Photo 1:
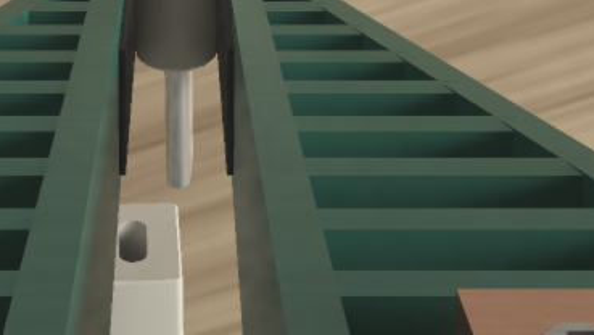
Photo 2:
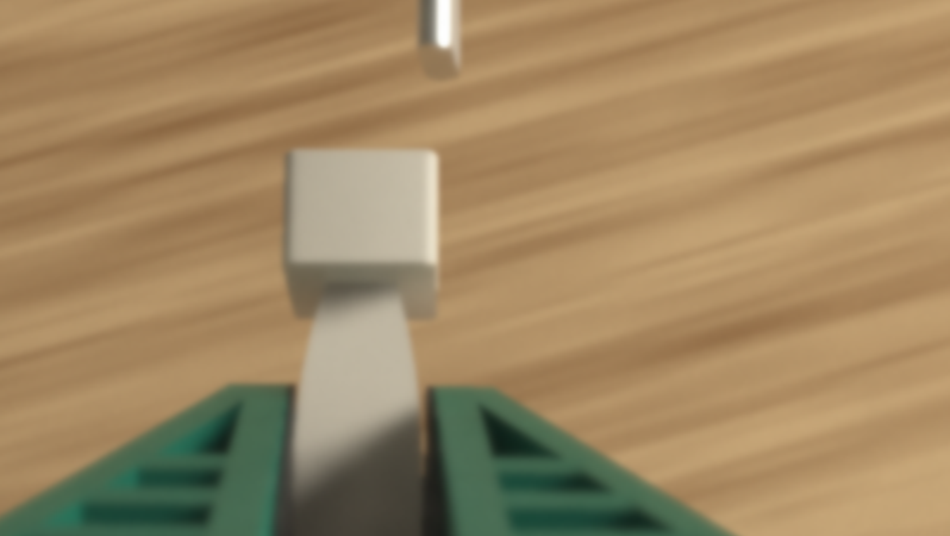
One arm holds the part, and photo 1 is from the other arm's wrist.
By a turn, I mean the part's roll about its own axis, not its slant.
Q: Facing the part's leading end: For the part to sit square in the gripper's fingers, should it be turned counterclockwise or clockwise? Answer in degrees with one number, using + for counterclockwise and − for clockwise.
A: 2.1

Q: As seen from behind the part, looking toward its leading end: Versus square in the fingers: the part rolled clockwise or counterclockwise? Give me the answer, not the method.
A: counterclockwise
